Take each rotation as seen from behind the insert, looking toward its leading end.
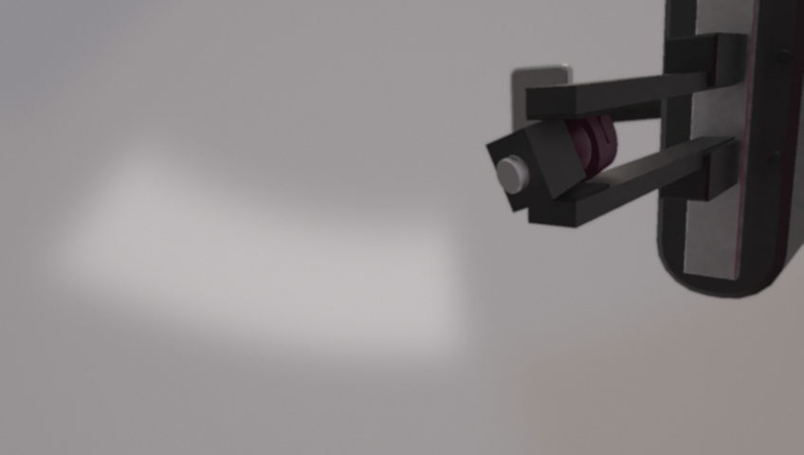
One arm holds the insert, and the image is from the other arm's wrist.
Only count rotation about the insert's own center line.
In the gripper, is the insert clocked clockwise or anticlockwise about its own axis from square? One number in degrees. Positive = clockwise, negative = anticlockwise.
21

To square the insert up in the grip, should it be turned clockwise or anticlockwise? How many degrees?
anticlockwise, 21°
